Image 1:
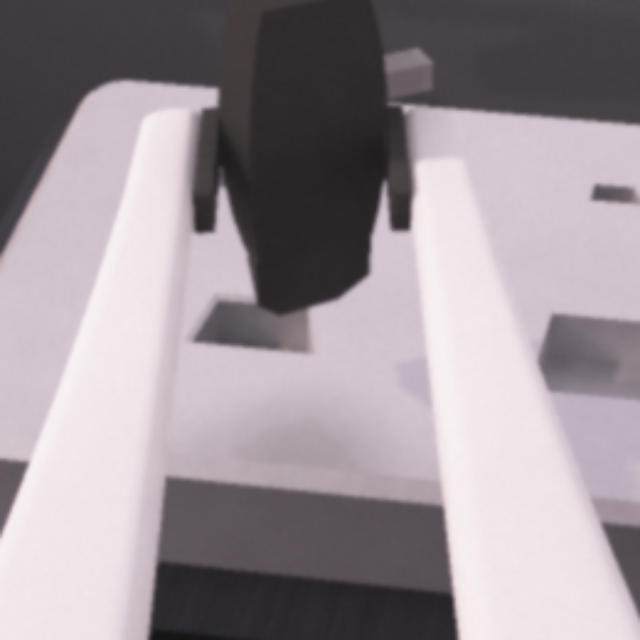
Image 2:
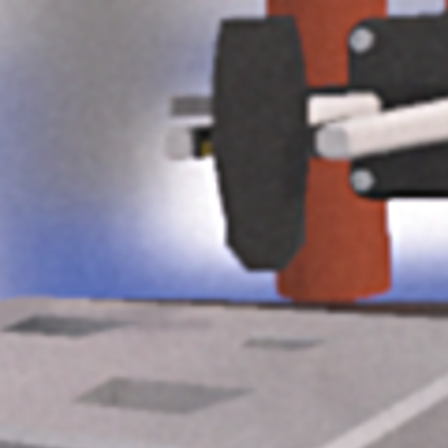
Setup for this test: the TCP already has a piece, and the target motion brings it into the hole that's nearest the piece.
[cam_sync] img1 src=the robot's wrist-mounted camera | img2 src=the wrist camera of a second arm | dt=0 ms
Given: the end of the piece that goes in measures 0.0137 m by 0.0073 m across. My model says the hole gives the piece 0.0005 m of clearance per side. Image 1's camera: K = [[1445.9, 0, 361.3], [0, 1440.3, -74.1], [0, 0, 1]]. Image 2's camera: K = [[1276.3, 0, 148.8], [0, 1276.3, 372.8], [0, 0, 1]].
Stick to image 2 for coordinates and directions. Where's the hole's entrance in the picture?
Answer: [278, 341]
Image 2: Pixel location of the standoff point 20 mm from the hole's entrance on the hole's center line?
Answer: [271, 218]
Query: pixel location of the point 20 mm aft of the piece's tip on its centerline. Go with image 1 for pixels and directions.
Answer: [302, 153]
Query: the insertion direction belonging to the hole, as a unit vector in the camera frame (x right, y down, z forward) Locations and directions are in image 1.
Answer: [-0.04, 0.91, 0.42]
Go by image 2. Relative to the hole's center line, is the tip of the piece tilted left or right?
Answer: Left
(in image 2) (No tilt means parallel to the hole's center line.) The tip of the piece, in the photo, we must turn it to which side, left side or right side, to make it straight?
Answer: right
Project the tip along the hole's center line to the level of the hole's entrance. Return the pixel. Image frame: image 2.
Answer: [268, 330]
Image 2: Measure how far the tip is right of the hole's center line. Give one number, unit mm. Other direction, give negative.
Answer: -1.6
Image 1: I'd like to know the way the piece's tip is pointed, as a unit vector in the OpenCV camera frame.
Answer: [-0.02, 0.90, 0.43]
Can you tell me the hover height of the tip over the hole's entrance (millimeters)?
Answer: 10.2 mm
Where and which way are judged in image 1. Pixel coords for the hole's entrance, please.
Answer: [258, 322]
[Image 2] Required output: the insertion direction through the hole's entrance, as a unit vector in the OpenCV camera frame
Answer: [0.08, 0.97, 0.24]
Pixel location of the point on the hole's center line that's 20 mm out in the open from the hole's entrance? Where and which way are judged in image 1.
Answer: [260, 186]
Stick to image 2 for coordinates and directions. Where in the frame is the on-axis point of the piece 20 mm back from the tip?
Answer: [261, 149]
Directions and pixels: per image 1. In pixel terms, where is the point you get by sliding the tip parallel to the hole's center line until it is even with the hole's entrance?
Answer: [300, 366]
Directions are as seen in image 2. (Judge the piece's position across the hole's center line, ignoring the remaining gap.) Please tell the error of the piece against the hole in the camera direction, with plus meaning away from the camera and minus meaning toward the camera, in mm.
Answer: +9.3 mm
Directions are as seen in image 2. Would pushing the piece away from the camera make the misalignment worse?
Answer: Yes
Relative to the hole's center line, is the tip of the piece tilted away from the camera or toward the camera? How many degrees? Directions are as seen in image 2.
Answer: 0°
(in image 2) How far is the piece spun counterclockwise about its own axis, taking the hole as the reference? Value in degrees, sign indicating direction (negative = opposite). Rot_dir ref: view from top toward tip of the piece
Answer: 29
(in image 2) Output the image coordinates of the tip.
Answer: [265, 270]
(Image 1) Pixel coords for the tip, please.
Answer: [302, 297]
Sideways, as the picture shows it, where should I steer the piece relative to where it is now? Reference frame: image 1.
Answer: Further left
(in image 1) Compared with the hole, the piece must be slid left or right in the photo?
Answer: Left
